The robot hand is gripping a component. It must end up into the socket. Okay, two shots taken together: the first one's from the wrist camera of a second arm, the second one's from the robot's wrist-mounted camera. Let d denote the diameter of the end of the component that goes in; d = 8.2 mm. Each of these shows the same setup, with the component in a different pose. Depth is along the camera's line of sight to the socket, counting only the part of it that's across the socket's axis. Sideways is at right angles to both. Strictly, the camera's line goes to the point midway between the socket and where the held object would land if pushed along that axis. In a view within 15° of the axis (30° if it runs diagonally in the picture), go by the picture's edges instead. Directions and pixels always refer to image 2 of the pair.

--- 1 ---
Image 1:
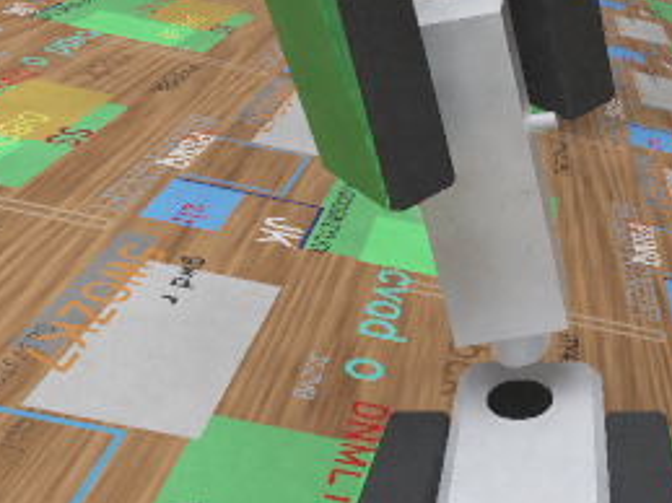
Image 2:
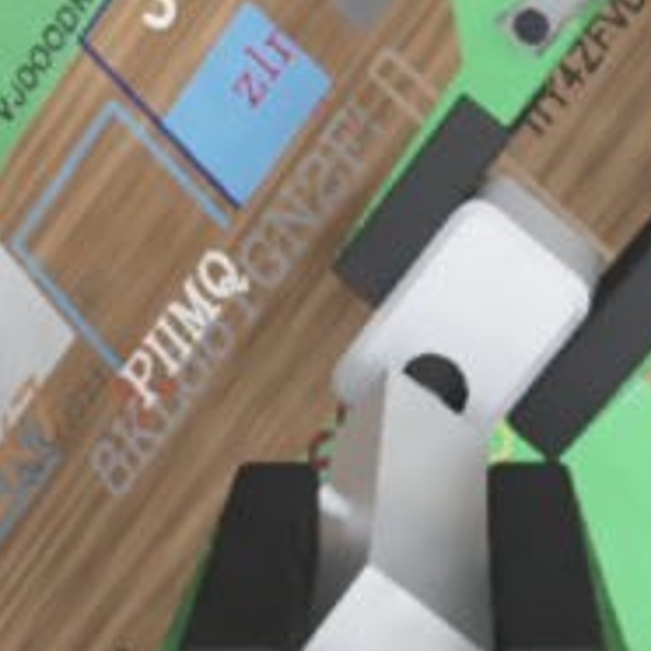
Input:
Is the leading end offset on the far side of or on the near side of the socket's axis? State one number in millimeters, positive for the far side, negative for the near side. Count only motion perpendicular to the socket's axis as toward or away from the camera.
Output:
1
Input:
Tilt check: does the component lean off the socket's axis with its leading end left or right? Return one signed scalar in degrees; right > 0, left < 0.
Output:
-11
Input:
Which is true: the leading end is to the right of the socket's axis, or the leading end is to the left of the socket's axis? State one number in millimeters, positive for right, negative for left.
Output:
0

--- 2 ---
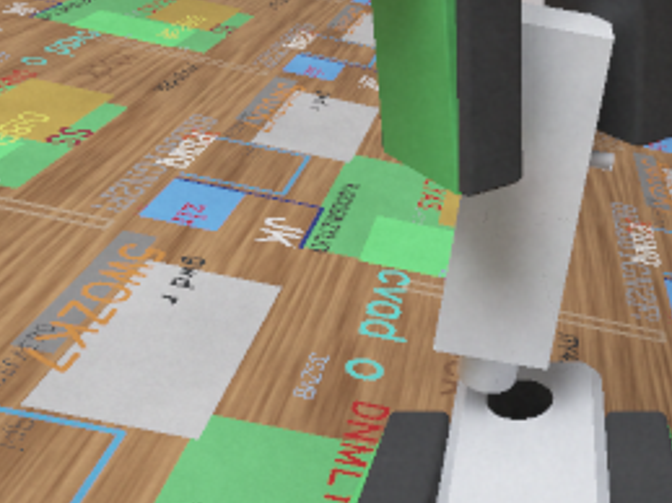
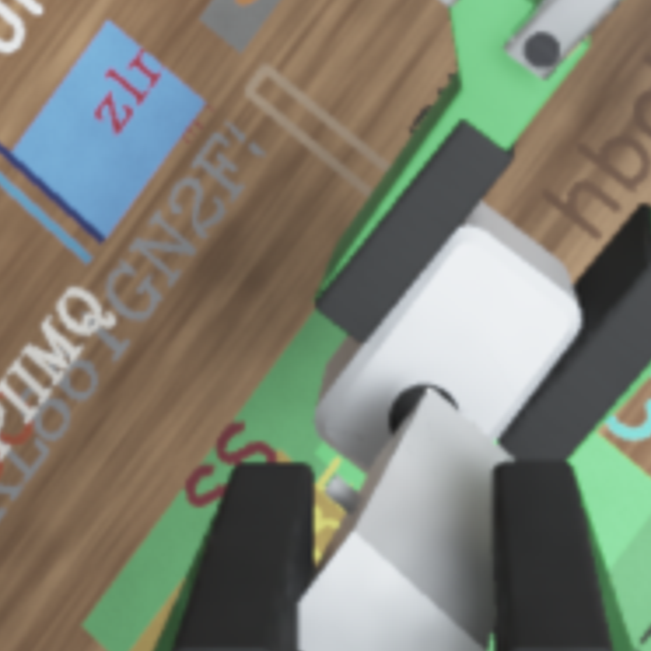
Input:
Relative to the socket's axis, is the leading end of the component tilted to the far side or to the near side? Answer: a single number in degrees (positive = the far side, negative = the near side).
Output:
7
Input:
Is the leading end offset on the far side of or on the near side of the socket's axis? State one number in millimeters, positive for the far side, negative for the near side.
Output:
2
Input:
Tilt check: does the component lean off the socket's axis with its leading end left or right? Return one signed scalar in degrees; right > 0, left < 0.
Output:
8
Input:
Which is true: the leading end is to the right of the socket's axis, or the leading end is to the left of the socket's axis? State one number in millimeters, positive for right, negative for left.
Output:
4

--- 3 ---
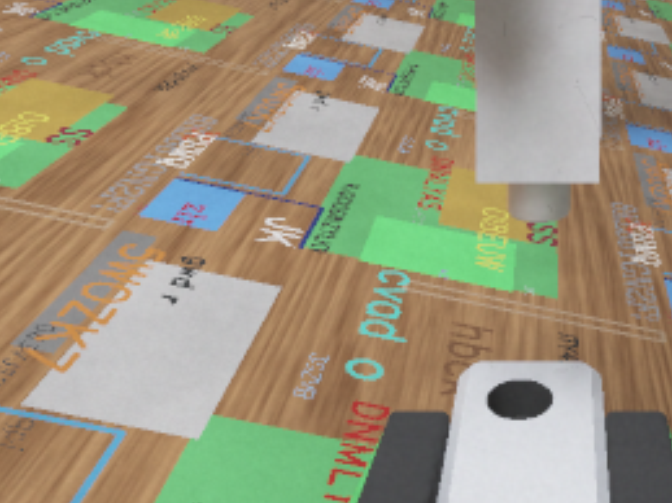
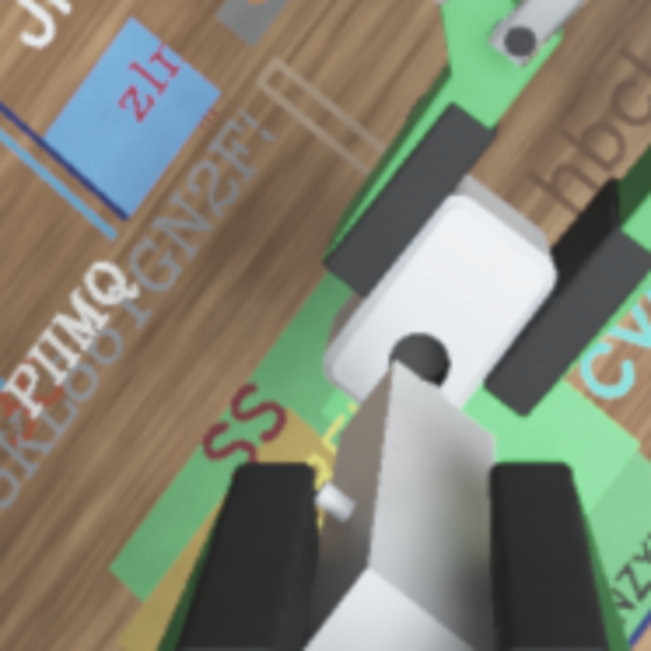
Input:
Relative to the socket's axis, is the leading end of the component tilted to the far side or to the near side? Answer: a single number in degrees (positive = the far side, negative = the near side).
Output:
-1
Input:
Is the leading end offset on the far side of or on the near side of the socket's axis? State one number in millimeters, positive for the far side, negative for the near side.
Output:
-5
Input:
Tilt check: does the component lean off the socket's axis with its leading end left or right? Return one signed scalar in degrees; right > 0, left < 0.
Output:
1
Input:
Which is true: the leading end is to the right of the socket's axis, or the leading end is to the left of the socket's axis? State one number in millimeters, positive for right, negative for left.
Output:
0
